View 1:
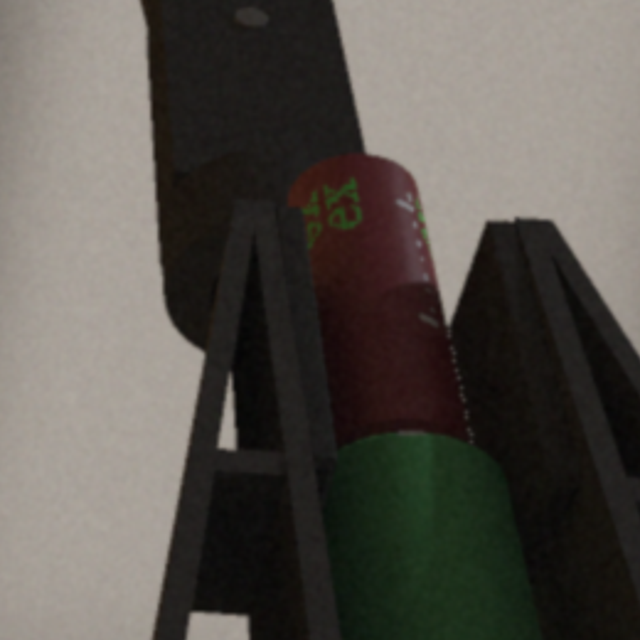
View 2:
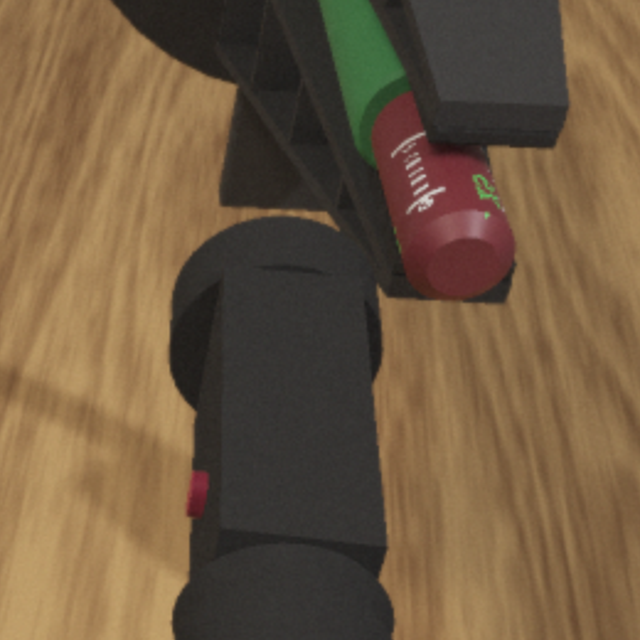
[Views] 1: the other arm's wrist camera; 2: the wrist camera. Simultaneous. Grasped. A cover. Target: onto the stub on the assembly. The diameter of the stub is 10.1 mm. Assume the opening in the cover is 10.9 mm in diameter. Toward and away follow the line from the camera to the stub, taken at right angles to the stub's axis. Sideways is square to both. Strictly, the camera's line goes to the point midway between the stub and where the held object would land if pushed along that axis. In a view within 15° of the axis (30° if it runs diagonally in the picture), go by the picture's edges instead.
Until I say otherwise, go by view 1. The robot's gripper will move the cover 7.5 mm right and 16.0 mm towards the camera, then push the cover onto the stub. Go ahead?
Not yet. Tilt the cover's back end 4° towards the camera, pivoting on its leading end. Then make that move, and push it straight on.
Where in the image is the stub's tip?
[350, 183]
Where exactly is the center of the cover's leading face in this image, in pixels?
[272, 295]
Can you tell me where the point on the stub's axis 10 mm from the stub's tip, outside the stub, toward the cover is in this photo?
[335, 98]
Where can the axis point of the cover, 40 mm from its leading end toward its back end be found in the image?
[237, 29]
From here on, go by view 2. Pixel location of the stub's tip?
[462, 266]
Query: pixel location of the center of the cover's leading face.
[272, 301]
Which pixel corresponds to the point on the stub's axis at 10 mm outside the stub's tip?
[481, 325]
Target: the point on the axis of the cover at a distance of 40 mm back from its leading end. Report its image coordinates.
[279, 576]
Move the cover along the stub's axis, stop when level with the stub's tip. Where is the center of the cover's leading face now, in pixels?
[270, 284]
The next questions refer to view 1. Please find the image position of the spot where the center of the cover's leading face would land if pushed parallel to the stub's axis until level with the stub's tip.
[276, 322]
